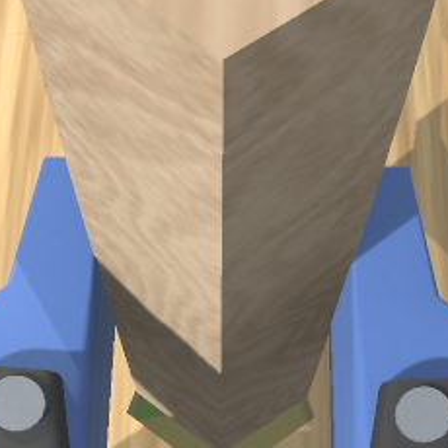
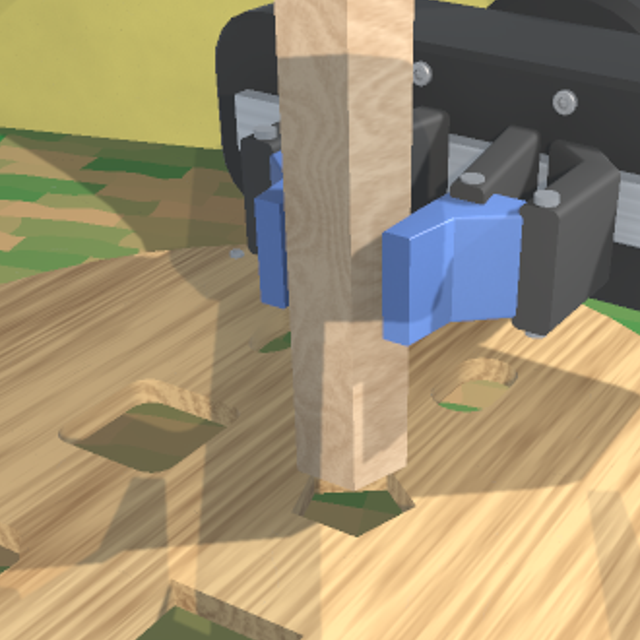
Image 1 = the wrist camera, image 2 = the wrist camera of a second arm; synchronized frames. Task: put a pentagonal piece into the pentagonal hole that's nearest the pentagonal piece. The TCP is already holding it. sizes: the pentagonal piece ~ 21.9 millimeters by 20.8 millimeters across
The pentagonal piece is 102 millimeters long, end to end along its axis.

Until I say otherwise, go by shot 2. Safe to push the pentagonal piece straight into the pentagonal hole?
Yes. It's lined up and straight, so guide it straight in.
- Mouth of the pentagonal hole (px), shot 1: (221, 387)
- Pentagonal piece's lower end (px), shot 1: (222, 369)
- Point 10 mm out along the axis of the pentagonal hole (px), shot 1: (221, 370)
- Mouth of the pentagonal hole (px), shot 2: (353, 497)
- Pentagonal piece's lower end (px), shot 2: (351, 457)
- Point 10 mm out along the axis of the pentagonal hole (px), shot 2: (352, 457)
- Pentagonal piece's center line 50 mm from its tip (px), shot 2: (347, 228)
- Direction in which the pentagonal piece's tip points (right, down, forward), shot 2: [-0.05, 0.83, 0.56]
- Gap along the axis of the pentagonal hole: 10.1 mm
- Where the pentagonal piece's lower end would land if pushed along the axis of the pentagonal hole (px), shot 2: (352, 497)
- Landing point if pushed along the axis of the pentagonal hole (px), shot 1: (222, 385)

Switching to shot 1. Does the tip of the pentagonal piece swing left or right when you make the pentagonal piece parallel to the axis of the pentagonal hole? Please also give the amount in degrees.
0 degrees
